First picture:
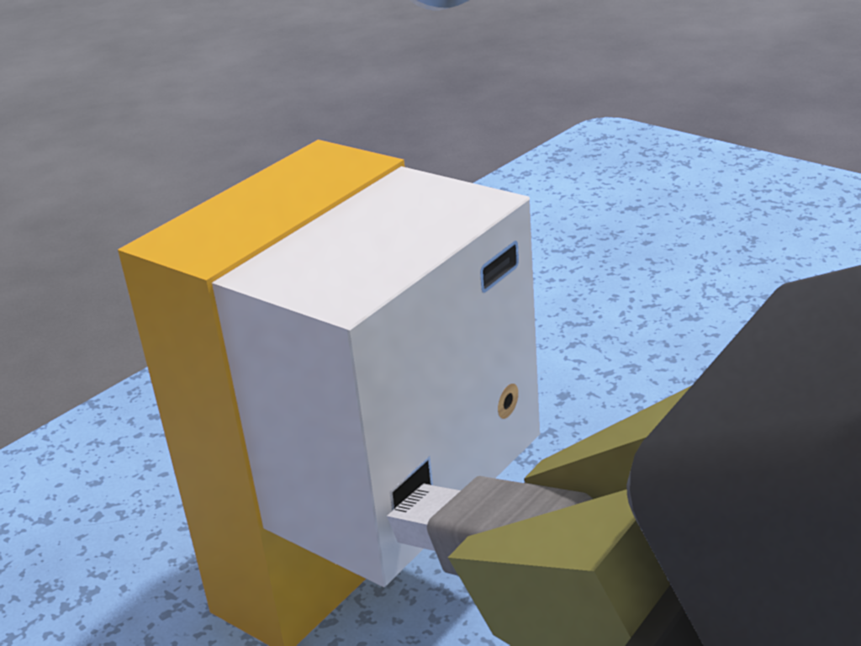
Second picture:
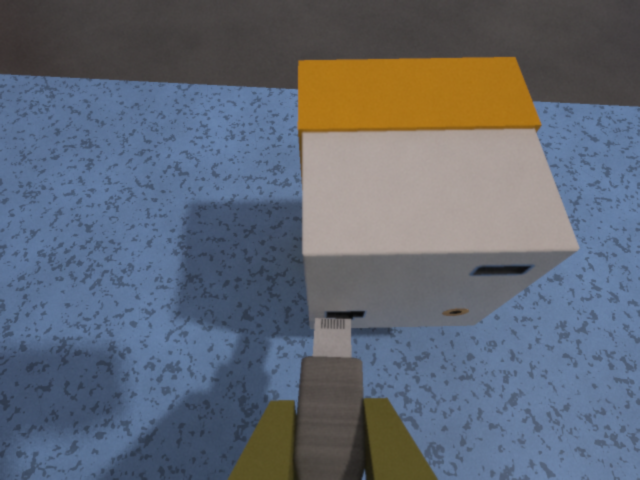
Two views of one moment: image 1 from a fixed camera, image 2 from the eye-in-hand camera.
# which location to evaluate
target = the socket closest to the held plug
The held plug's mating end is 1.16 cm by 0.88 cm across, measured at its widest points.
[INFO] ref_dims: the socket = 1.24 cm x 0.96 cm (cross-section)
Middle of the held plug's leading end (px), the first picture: (409, 512)
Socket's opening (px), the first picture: (412, 489)
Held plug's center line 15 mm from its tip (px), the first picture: (461, 523)
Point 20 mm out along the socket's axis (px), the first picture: (491, 522)
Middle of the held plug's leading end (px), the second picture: (332, 323)
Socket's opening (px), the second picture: (345, 314)
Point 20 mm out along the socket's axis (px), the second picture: (348, 378)
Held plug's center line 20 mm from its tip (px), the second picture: (331, 382)
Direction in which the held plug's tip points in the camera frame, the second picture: [0.05, -0.71, 0.70]
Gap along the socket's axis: 2 mm
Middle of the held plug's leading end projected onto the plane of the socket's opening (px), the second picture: (332, 316)
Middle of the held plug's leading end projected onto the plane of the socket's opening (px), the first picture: (401, 508)

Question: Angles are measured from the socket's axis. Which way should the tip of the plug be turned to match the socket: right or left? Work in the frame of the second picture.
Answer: Left

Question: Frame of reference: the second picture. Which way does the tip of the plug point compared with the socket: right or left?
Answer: Right

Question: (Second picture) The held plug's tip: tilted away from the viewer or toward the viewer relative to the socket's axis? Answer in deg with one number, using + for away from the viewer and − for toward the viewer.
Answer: +17.5

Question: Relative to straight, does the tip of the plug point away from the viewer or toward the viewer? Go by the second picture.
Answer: away

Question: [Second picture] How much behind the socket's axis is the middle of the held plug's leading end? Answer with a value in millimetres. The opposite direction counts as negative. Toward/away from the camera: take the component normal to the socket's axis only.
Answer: +2

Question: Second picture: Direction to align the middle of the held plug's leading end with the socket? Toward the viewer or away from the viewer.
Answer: Toward
